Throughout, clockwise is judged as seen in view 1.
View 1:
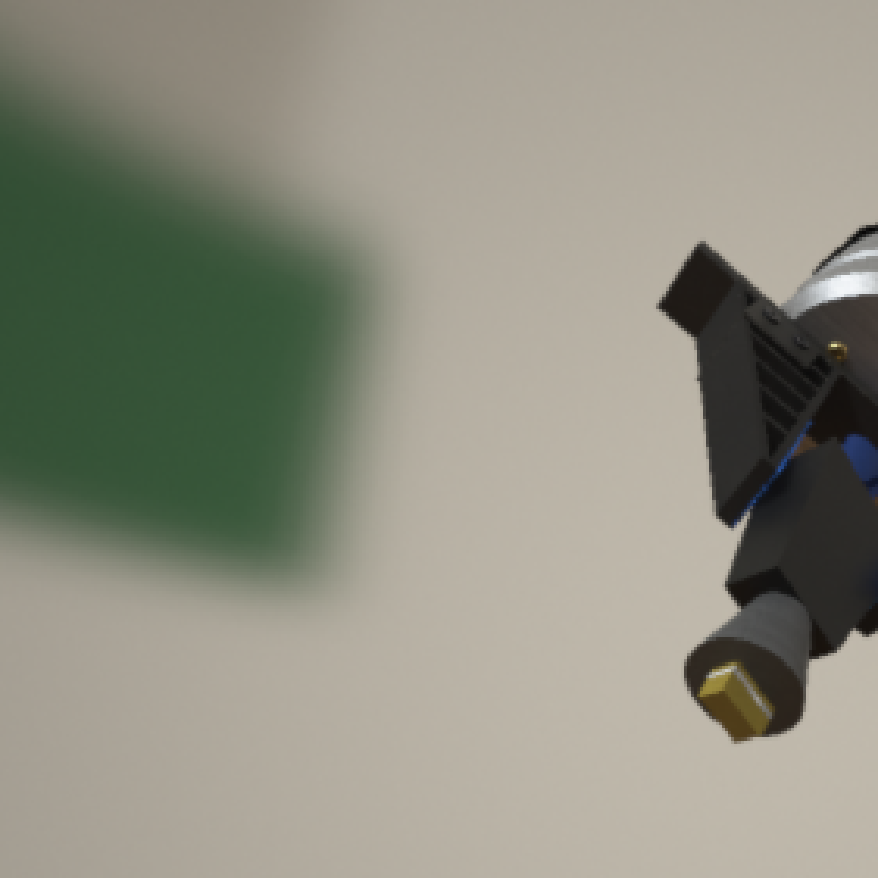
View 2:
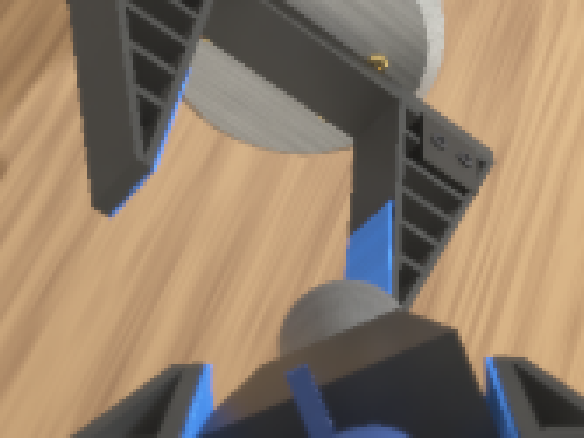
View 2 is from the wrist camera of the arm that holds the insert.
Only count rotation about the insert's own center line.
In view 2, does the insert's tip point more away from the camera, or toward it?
away
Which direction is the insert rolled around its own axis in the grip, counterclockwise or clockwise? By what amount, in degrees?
21° clockwise
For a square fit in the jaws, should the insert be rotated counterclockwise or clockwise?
counterclockwise
